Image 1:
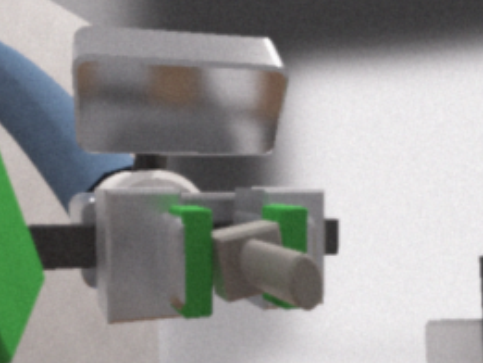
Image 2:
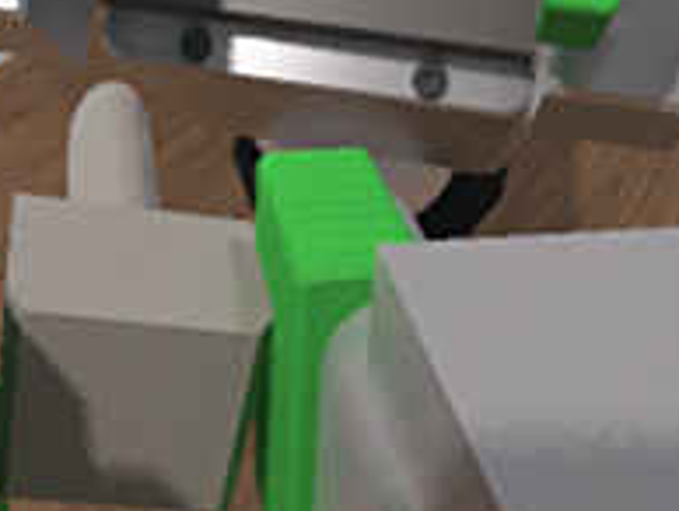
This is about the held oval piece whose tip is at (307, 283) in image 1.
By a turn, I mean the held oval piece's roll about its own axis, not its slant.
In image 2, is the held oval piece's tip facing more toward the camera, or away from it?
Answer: Away
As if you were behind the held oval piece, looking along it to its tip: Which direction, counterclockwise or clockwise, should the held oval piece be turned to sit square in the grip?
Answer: Counterclockwise
